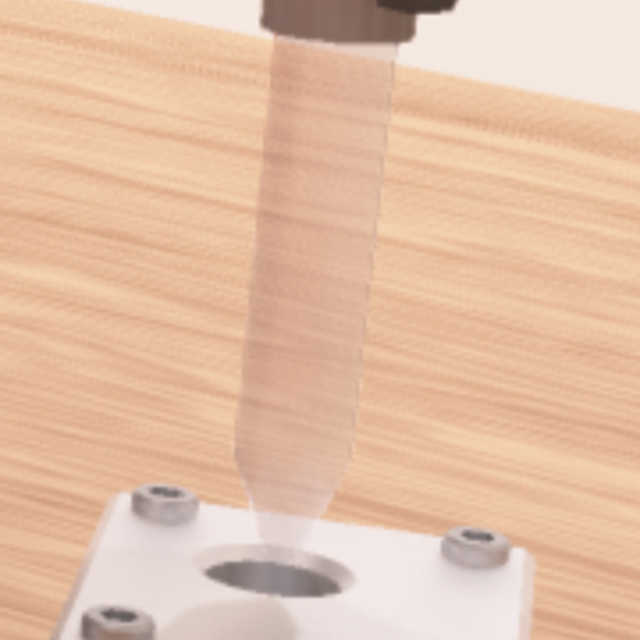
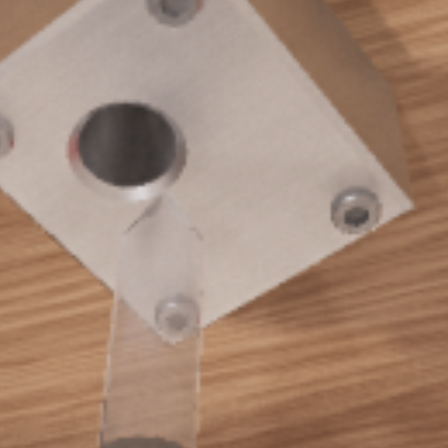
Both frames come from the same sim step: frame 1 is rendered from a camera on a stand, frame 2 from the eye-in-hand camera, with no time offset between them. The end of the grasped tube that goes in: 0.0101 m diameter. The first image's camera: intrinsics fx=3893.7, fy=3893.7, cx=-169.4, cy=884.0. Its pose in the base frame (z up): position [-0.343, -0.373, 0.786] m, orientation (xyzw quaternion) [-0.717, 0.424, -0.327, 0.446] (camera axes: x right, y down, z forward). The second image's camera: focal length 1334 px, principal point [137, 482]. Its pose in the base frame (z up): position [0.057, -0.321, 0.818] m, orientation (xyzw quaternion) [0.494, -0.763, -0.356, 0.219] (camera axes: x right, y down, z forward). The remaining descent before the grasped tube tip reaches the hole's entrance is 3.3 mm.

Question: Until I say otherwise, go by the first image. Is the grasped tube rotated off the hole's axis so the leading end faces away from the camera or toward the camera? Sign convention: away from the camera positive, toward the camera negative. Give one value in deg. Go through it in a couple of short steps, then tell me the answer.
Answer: If it were straight, the grasped tube would be seen about 73° from end-on
It's seen about 74° from end-on
Its back end leans 74 - 73 = 1° away from the camera, so its leading end points toward the camera
So: -1
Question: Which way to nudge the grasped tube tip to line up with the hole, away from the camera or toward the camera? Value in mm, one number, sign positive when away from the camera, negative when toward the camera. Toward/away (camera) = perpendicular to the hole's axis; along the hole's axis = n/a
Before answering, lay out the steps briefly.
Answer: The first image: leading end at [281, 558], hole at [274, 570]
The second image: leading end at [166, 201], hole at [127, 152]
Let g be the gap along the axis, d the offset away from the first image's camera, and s the offset to the right in the first image
s ≈ 0.5 mm
In the first image it looks 1.1 mm out along the axis: 0.95 g + 0.3 d = 1.1
In the second image it looks 5.6 mm out along the axis: 0.58 g - 0.59 d - 0.56 s = 5.6
Solving: g = 3.3 mm, d = -6.7 mm
So: +6.7
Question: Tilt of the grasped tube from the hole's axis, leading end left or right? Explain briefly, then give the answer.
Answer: Leading end at [281, 558]
30 mm back along its center line: [318, 209]
If it were straight, that would be at [330, 212]
The difference has a component of 12.4 px left
At about 12.16 px/mm, that's 12.4 / 12.16 = 1.0 mm
Its back end leans asin(1.0 / 30) = 2° that way, so its leading end points right
So: right
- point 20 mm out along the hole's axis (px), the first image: [305, 348]
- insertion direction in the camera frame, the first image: [-0.09, 0.92, 0.39]
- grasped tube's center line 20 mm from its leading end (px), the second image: [157, 312]
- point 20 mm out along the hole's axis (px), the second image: [123, 260]
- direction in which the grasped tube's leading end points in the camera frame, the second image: [0.06, -0.76, 0.65]
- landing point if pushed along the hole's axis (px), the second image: [166, 185]
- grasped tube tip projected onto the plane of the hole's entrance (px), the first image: [276, 594]
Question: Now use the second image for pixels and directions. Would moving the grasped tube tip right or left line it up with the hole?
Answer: left
